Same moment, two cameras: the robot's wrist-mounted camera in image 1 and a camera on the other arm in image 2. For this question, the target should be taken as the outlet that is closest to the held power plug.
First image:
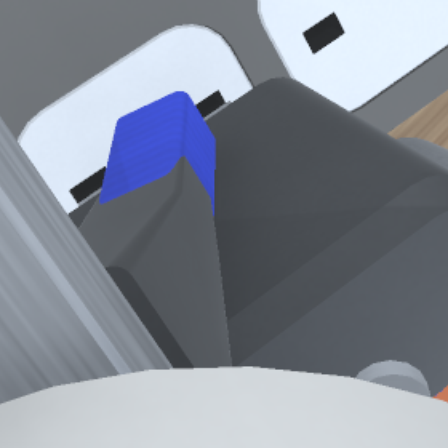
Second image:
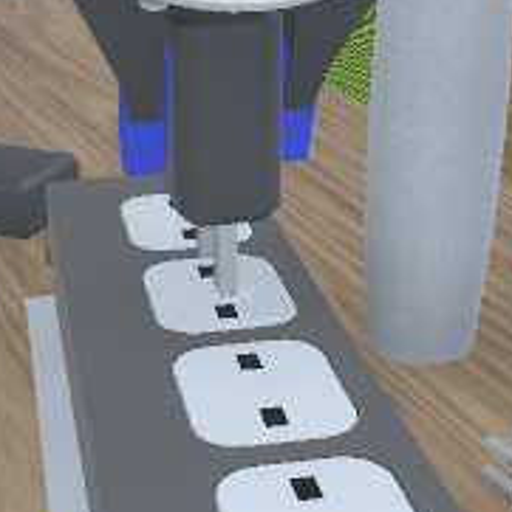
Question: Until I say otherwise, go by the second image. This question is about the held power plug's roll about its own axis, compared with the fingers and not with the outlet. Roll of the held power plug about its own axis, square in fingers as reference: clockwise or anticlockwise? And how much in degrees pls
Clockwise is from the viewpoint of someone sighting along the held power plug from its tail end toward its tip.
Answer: 0°
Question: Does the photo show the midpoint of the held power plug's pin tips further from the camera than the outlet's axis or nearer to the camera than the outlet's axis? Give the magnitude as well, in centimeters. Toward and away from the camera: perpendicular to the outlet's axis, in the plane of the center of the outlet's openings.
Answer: 0.00 cm
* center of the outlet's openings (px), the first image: (151, 149)
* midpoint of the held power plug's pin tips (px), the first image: (160, 160)
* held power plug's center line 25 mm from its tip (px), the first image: (212, 222)
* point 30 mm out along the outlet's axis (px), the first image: (212, 222)
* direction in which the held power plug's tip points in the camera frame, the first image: [-0.34, -0.18, 0.92]
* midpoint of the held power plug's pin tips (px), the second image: (216, 270)
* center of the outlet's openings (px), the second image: (216, 290)
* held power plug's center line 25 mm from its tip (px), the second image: (214, 165)
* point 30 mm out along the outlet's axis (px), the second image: (214, 166)
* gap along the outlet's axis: 0.51 cm
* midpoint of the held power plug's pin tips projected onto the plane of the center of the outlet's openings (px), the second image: (216, 290)
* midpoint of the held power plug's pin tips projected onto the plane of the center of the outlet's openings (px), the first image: (151, 149)
